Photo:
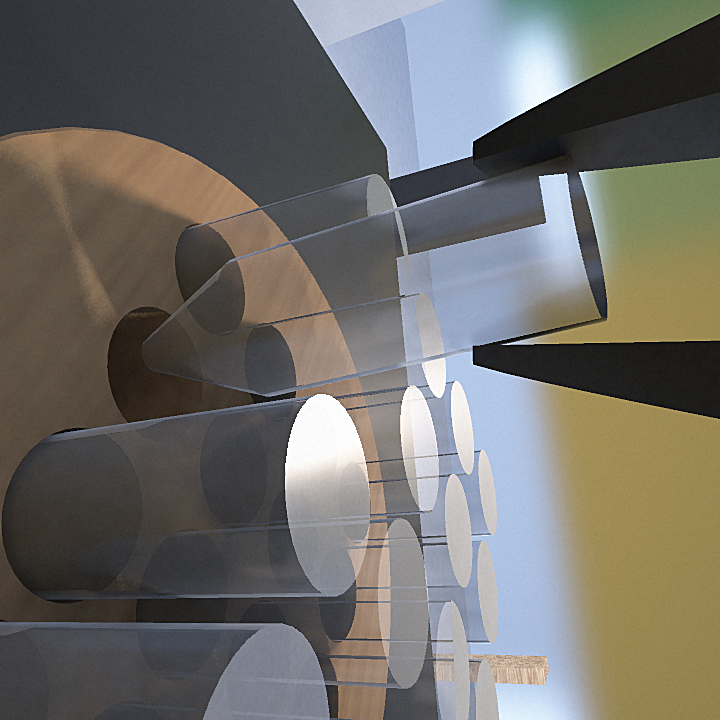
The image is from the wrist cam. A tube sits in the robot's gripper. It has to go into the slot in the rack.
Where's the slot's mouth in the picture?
(160, 373)
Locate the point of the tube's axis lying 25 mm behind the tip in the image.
(252, 328)
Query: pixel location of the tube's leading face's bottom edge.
(156, 371)
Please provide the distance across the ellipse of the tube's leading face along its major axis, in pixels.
33
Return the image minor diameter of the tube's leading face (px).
21
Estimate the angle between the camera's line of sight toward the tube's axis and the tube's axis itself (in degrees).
53.3
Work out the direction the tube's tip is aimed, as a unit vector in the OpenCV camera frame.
[-0.93, 0.22, 0.30]
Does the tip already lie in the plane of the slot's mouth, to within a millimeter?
Yes
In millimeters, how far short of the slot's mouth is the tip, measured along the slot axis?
0.4 mm
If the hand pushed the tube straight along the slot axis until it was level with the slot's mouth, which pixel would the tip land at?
(151, 355)
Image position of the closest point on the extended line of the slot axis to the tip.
(161, 373)
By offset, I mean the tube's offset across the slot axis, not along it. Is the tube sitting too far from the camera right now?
No
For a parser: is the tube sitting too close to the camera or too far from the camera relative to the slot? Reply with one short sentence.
It is too close to the camera.
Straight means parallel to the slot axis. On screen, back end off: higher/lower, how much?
Higher, 3.1°
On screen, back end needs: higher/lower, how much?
Lower, 3.1°
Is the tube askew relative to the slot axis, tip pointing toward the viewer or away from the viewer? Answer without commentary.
Toward
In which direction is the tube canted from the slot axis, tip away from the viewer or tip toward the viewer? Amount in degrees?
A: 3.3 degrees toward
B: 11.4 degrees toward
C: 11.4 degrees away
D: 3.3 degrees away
A
